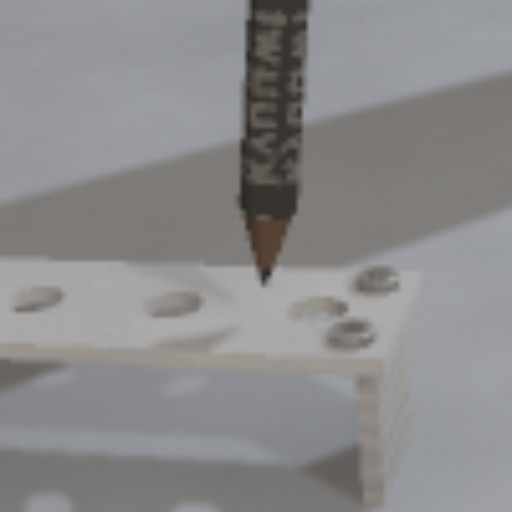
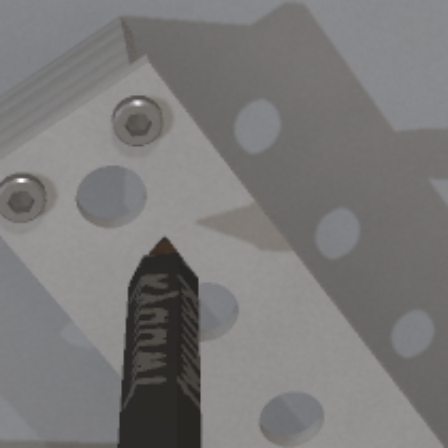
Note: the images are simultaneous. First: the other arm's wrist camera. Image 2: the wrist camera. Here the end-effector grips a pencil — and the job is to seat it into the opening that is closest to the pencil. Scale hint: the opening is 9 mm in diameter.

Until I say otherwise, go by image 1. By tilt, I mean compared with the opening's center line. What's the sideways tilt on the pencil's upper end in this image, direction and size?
Right, 7°
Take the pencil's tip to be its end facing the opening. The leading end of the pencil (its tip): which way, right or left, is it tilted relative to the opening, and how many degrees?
Left, 7°
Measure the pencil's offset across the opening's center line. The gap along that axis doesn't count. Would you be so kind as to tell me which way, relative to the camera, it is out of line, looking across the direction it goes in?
Toward the camera
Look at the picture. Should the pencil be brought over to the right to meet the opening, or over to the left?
right
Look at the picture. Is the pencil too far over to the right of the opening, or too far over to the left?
left
